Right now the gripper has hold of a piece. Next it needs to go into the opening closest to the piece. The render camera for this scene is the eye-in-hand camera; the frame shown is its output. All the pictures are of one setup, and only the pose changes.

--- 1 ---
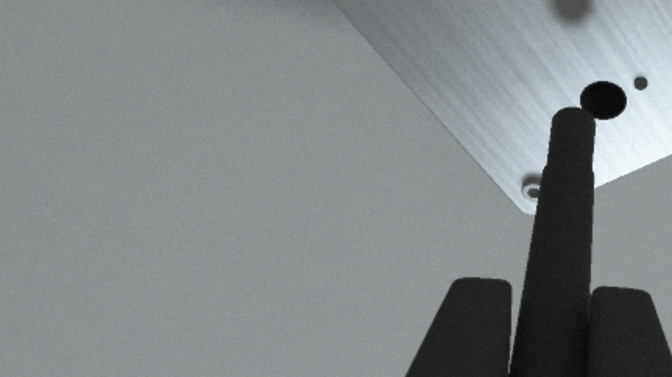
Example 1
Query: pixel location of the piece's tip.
(574, 122)

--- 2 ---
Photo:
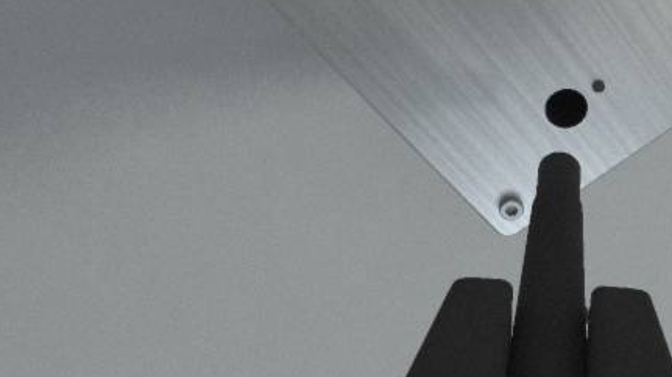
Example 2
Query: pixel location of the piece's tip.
(559, 169)

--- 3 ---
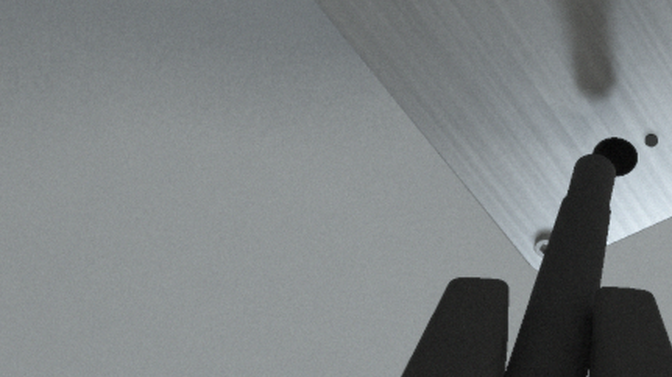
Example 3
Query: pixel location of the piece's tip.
(595, 171)

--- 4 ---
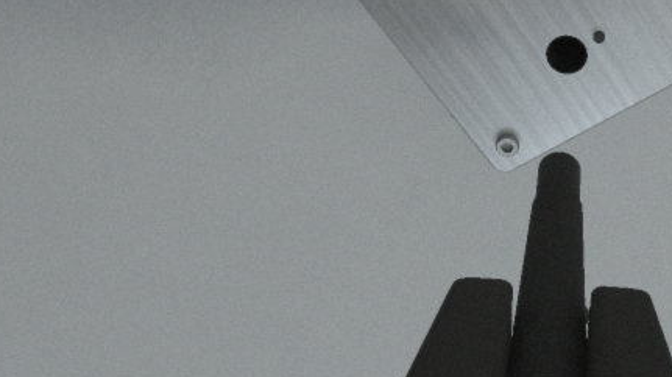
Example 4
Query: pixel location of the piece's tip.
(559, 169)
